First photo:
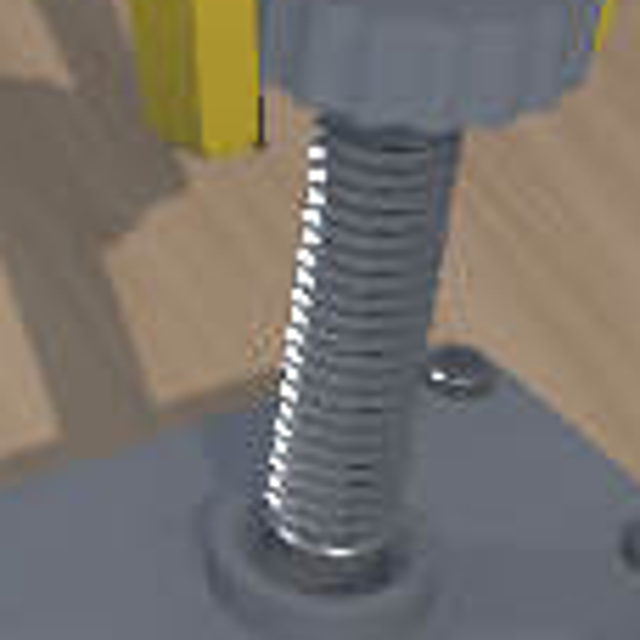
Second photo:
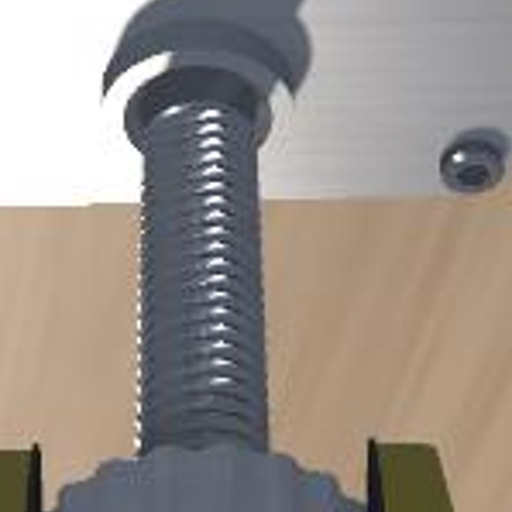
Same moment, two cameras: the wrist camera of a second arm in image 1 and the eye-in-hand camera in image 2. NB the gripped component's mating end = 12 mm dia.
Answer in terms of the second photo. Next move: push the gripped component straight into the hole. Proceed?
Yes. It's lined up and straight, so guide it straight in.
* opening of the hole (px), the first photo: [324, 540]
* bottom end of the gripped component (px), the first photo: [330, 517]
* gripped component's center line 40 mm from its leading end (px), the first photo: [390, 116]
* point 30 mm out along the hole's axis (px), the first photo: [369, 251]
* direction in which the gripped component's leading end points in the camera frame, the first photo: [-0.06, 0.79, 0.61]
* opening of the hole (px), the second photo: [197, 119]
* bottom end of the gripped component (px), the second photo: [199, 139]
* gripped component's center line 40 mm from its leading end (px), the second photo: [203, 472]
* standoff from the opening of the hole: 2.6 mm
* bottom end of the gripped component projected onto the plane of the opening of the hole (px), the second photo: [199, 120]
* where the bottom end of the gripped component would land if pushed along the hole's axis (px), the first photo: [327, 540]
